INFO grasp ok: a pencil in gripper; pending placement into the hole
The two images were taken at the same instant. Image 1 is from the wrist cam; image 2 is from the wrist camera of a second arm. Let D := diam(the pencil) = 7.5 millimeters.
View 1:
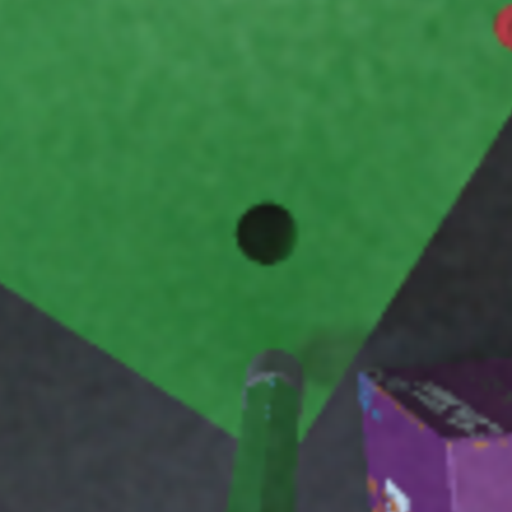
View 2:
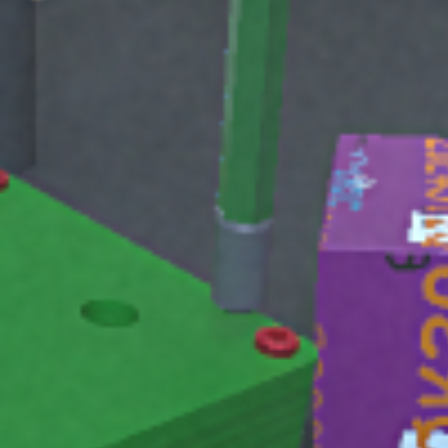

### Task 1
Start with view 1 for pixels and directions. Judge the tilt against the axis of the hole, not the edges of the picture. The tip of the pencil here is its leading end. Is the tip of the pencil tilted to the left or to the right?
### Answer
The tip is tilted to the right.

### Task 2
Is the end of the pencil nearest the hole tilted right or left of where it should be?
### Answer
right

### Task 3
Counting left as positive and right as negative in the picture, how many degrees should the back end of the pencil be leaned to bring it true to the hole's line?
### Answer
-4°

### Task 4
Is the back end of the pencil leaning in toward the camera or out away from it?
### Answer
toward

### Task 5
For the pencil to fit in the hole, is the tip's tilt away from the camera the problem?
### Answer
Yes

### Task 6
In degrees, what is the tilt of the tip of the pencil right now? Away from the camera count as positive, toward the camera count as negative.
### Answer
+5°

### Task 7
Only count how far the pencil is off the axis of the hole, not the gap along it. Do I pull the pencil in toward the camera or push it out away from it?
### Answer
Pull it in toward the camera, 17.1 mm.
